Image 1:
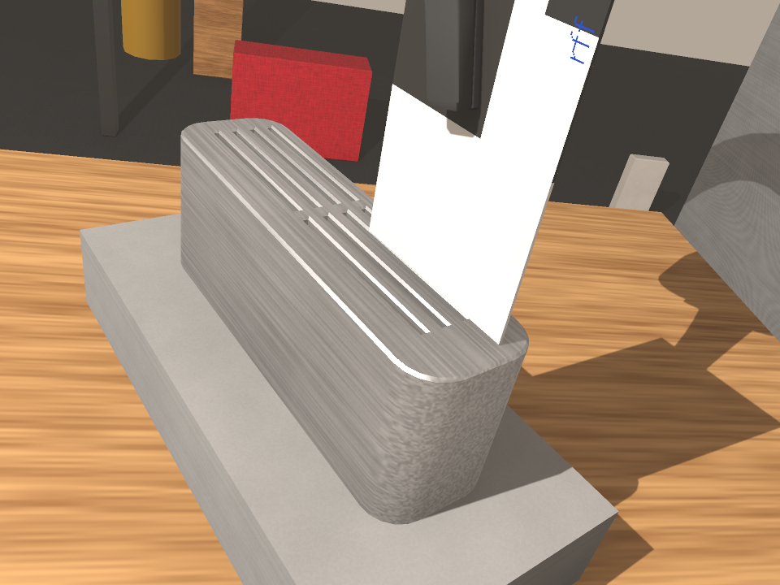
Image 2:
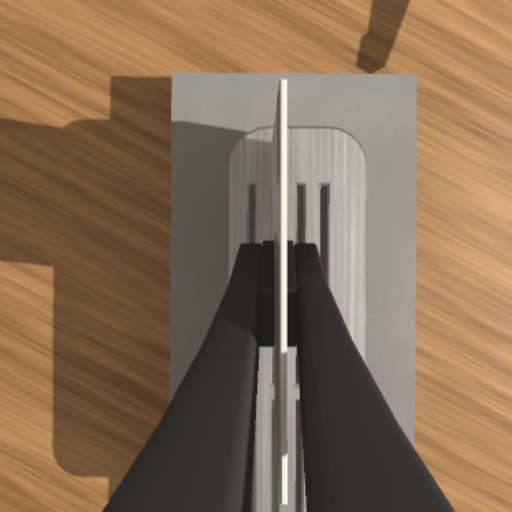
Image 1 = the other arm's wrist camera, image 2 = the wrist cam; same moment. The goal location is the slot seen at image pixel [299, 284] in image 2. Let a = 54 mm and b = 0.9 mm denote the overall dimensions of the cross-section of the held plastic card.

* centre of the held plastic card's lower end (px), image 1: (429, 282)
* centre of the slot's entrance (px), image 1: (379, 264)
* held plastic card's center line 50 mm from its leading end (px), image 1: (472, 95)
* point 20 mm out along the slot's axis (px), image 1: (393, 197)
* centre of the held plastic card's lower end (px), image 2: (273, 240)
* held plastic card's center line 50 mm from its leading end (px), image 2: (277, 260)
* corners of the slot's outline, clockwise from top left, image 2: (297, 187), (303, 187), (302, 381), (295, 381)
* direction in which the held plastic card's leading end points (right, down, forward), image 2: [-0.03, 0.00, 1.00]
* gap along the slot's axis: 0.2 mm
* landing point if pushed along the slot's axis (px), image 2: (273, 240)
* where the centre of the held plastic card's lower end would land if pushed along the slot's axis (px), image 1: (428, 283)

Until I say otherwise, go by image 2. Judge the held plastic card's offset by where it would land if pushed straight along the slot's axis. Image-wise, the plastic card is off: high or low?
High

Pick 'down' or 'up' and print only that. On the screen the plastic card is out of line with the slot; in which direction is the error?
up

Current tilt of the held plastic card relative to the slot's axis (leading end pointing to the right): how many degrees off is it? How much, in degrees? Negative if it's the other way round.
-1.3

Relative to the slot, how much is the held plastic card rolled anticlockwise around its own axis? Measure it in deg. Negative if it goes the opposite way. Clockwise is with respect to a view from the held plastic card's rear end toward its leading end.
0.4

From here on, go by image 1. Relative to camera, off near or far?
Near

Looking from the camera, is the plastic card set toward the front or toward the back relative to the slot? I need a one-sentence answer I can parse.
It is set toward the front.

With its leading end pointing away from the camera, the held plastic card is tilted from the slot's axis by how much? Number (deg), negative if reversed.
0.9
